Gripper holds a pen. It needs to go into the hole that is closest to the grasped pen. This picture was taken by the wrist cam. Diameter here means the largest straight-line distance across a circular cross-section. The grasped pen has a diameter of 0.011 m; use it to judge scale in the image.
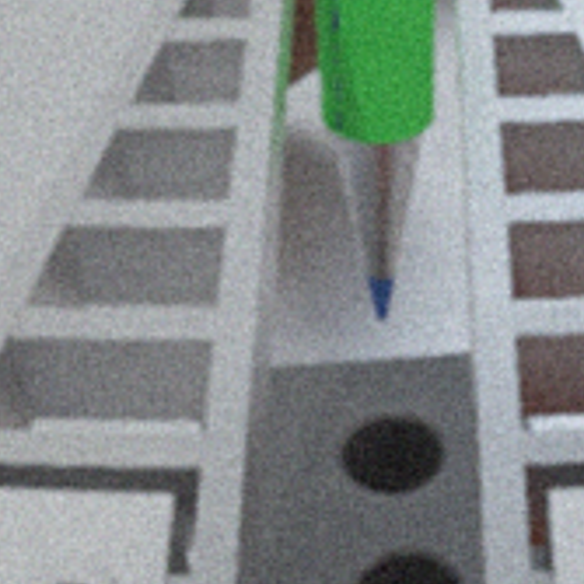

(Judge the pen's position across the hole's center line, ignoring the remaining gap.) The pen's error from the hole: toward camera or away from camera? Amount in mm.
Toward camera, 3 mm.
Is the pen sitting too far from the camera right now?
No
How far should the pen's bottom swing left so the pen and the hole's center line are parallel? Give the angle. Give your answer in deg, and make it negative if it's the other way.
-1
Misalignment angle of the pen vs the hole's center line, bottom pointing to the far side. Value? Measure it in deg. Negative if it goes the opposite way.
-8
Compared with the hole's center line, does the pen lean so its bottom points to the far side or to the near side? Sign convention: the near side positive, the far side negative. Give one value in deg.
8
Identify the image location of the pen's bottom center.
(381, 318)
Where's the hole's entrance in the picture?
(392, 452)
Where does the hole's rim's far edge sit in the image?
(390, 414)
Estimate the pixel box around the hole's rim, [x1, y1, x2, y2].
[342, 414, 442, 491]
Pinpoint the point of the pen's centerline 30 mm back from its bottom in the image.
(377, 66)
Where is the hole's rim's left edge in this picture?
(341, 453)
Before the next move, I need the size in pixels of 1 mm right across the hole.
8.7
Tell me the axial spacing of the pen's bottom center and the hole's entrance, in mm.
26 mm
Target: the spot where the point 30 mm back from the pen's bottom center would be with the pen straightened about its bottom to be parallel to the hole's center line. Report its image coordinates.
(373, 92)
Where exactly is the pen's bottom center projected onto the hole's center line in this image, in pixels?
(386, 296)
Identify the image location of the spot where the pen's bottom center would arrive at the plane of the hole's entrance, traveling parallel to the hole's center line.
(388, 472)
